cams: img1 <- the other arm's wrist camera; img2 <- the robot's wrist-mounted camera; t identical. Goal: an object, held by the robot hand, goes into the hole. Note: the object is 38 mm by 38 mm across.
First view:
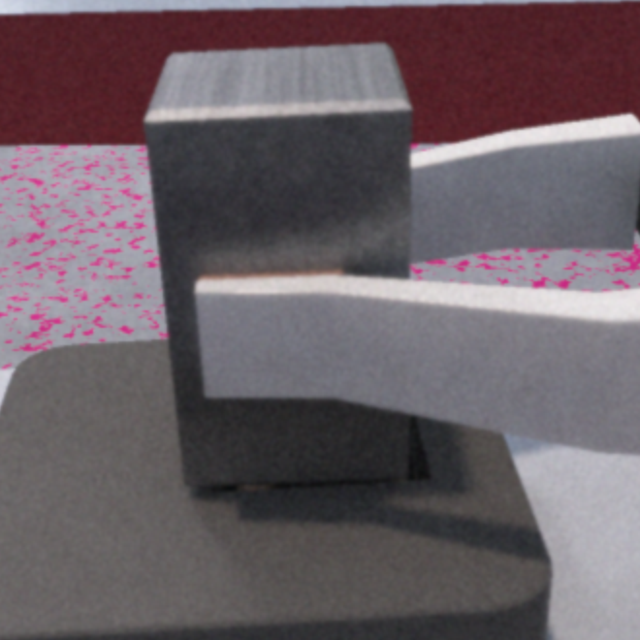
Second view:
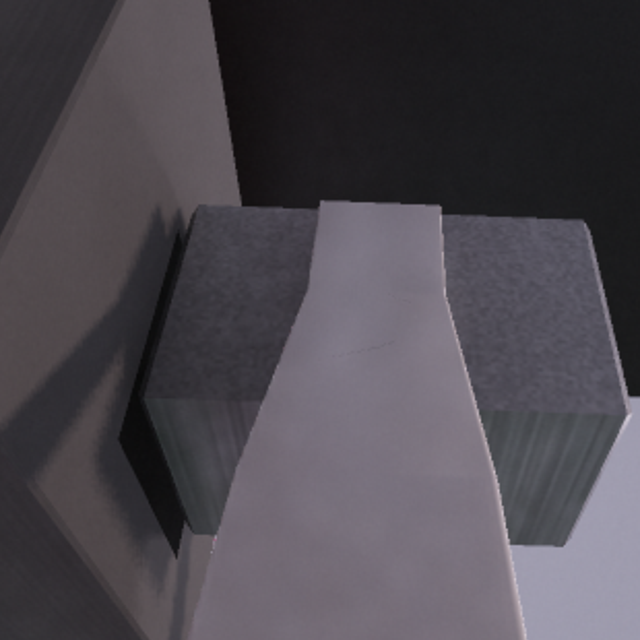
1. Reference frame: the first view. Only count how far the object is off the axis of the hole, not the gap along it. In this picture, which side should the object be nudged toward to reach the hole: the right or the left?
It should be nudged toward the right.
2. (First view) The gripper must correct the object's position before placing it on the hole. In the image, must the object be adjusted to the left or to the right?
To the right
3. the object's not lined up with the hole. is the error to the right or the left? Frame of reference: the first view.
to the left
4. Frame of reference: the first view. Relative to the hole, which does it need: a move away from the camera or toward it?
away
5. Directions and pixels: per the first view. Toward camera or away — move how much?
2.5 mm away from the camera.
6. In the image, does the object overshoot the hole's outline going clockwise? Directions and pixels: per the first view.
Yes.
